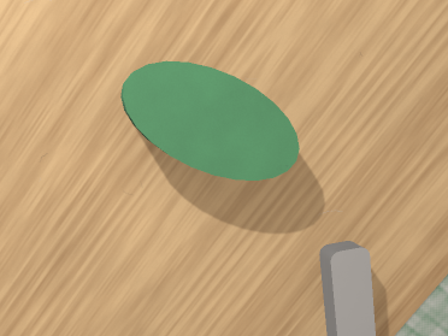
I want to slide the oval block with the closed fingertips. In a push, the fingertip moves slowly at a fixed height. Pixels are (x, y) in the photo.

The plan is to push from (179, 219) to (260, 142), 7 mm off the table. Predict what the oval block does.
It slides, and turns counterclockwise by about 30° (seen from above).
